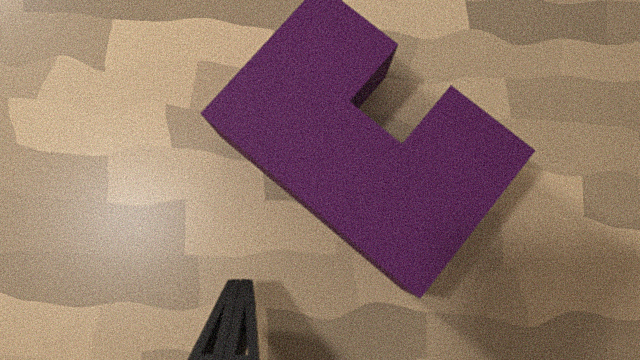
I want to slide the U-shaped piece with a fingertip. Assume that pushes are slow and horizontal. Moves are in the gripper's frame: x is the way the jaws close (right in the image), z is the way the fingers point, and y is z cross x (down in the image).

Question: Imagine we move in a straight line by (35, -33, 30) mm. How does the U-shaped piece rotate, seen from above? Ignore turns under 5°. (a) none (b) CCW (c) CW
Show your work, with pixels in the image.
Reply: The push goes from (242, 294) to (367, 137).
In the image, it goes mostly up.
The center of mass is at (359, 146).
The push's line passes through the center of mass.
Pushing up, through the center of mass, slides it with almost no turn.
Answer: a
